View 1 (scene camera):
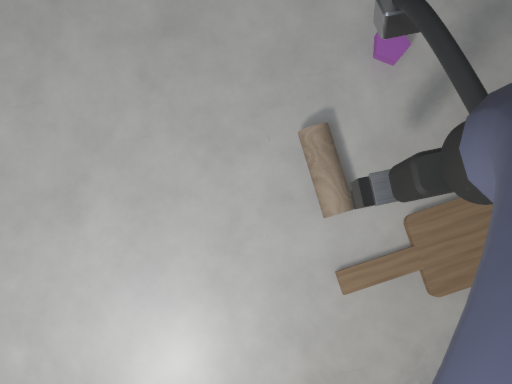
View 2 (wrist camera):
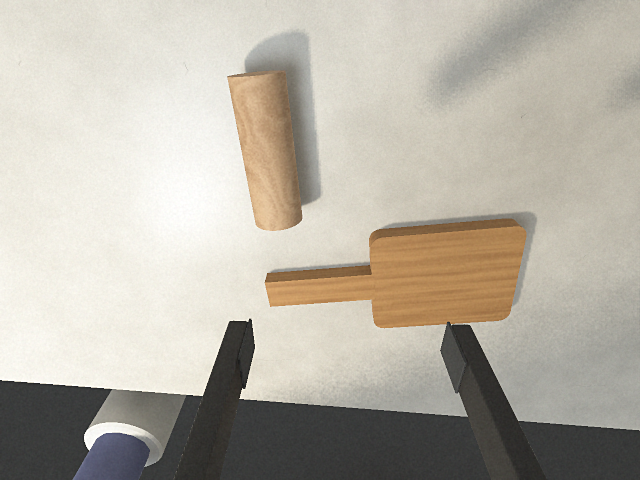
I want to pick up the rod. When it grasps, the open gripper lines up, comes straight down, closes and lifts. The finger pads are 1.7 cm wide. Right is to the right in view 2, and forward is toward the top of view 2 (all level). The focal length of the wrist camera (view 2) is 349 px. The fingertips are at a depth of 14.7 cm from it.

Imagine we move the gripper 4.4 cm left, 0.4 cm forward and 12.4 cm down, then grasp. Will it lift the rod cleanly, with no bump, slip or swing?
Yes
